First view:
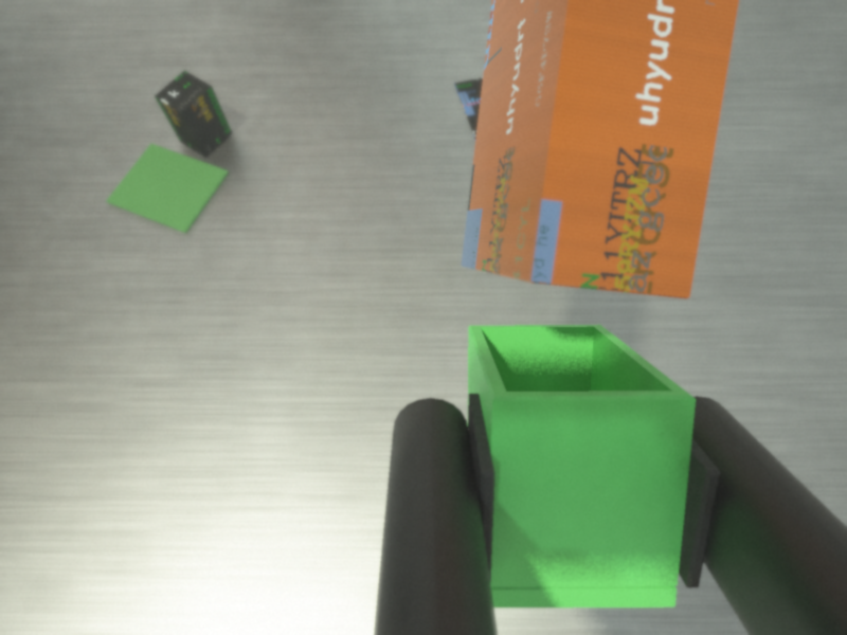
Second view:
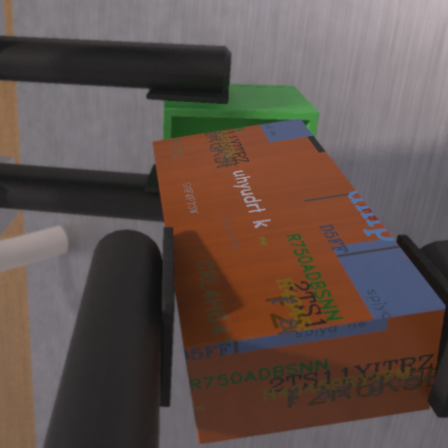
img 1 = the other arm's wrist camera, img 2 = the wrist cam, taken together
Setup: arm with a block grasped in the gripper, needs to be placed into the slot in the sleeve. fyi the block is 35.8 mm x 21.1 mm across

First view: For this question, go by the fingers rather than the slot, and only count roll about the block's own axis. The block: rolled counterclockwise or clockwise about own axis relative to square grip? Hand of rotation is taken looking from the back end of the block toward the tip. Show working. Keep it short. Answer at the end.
Across its tip, its midline runs from [488, 273] to [619, 286]
Square in the fingers, that would run from [486, 272] to [623, 287]
So it's rolled about 9° counterclockwise
Answer: Counterclockwise
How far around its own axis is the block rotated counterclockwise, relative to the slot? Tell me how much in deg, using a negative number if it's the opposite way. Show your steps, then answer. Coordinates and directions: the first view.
Across its tip, its midline runs from [488, 273] to [619, 286]
Matched to the slot, that would run from [486, 272] to [623, 287]
So it's rolled about 10° counterclockwise
Answer: 10
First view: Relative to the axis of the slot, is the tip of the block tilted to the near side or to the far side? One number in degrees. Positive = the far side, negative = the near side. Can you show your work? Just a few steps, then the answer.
If it were straight, the block would be seen about 81° from end-on
It's seen about 88° from end-on
Its back end leans 88 - 81 = 7° to the far side, so its tip points to the near side
Answer: -7
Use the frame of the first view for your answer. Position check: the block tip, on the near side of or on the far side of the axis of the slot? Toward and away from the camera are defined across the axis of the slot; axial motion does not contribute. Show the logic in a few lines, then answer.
The first view: tip at [555, 280], slot at [558, 353]
The second view: tip at [229, 167], slot at [237, 157]
Let g be the gap along the axis, d the offset away from the first view's camera, and s the offset to the right in the first view
s ≈ -1.0 mm
In the first view it looks 11.1 mm out along the axis: 0.96 g + 0.27 d = 11.1
In the second view it looks -2.8 mm across the axis (right is positive): 0.82 d - 0.57 s = -2.8
Solving: g = 12.7 mm, d = -4.1 mm
Answer: Near side
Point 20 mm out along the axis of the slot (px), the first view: [563, 229]
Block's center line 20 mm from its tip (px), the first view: [573, 146]
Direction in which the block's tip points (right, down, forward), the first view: [-0.11, 0.99, 0.12]
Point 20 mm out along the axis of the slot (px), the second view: [247, 186]
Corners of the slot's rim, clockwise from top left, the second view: [171, 116], [310, 120], [300, 195], [168, 191]
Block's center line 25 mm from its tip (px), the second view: [252, 224]
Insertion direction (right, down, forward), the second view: [0.02, -0.35, 0.93]
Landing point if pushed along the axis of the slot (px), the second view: [224, 150]
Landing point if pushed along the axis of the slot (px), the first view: [552, 359]
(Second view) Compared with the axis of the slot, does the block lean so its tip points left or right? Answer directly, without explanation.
Left
